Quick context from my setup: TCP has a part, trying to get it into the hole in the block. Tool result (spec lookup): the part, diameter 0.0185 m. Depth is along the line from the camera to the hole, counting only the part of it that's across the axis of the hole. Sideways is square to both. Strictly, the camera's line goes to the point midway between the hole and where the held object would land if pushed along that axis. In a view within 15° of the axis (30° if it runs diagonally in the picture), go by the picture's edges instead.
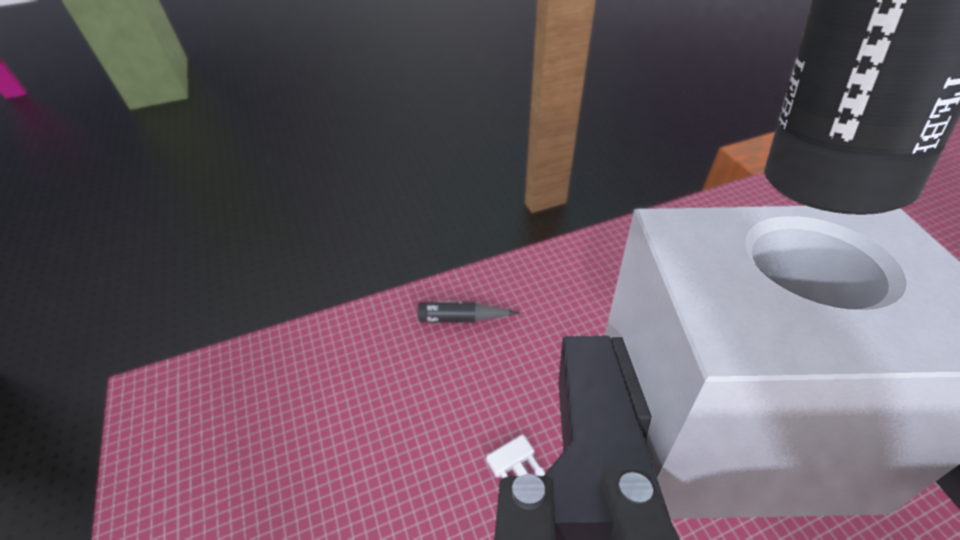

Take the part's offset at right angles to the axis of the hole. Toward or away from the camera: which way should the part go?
Away from the camera

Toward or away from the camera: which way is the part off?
Toward the camera

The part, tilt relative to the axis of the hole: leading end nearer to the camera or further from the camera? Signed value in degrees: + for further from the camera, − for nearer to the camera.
-0.7

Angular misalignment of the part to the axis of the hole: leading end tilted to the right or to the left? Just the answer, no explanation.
right

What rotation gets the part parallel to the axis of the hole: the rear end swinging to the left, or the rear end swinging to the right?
right
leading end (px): x=835, y=184
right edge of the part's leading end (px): x=907, y=199
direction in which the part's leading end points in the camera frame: [0.09, 0.78, 0.61]
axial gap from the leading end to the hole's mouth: 14.6 mm
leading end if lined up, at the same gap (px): x=868, y=180
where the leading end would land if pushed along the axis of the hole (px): x=792, y=262
